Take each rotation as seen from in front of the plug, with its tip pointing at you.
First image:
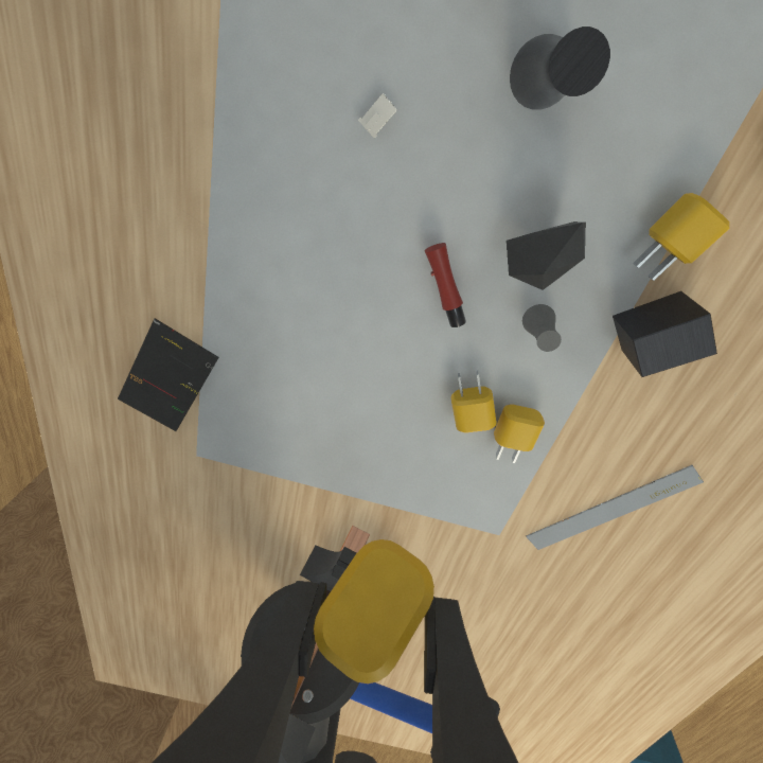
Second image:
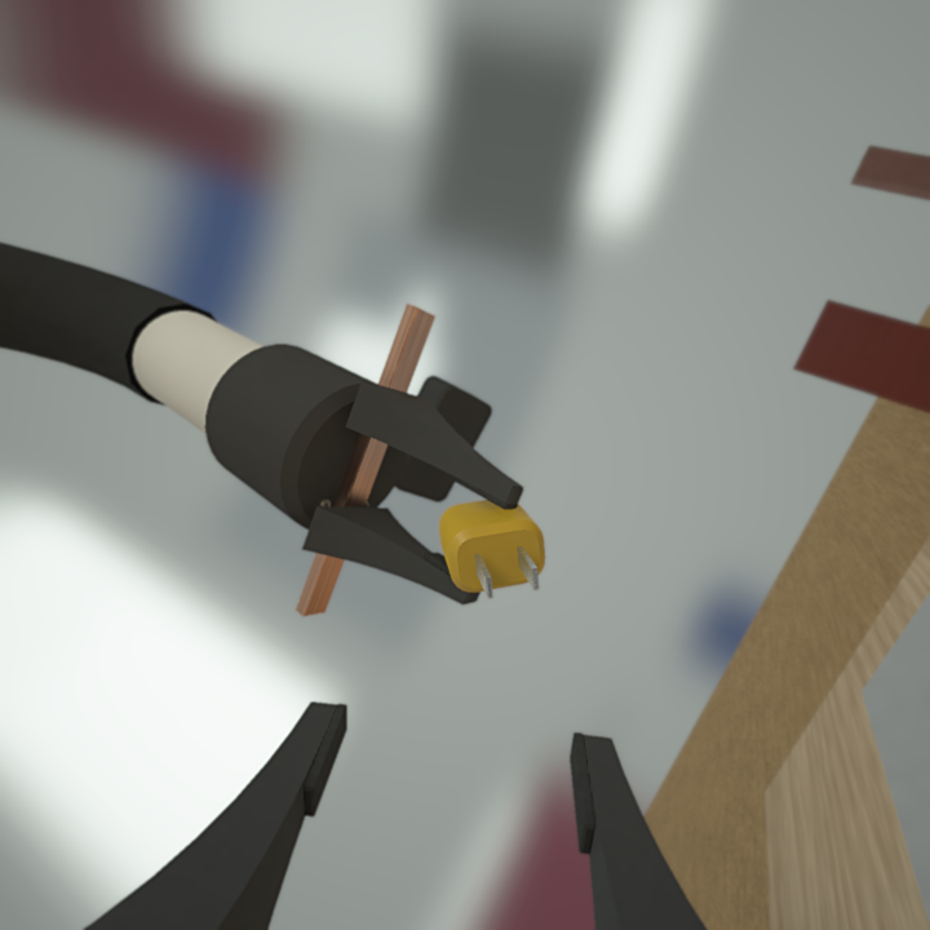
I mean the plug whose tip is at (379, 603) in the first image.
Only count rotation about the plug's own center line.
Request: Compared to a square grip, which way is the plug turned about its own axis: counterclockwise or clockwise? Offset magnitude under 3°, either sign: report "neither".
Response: Counterclockwise
